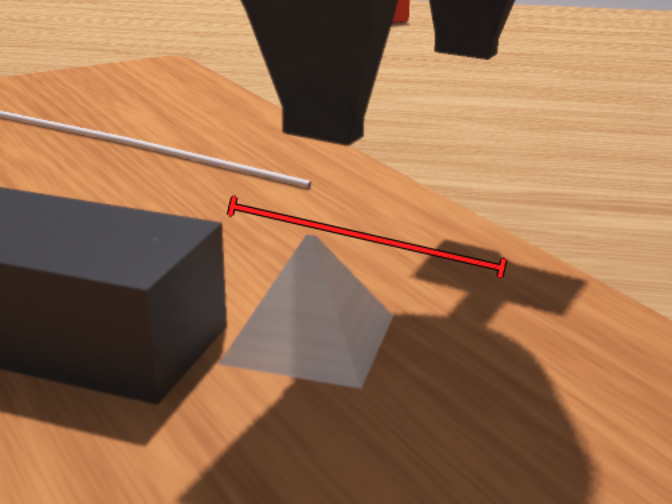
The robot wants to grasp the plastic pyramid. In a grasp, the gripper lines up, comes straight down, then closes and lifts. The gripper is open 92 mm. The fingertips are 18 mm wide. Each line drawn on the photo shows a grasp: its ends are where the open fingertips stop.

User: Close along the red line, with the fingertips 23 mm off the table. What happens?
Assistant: The fingers miss it, and close on air.
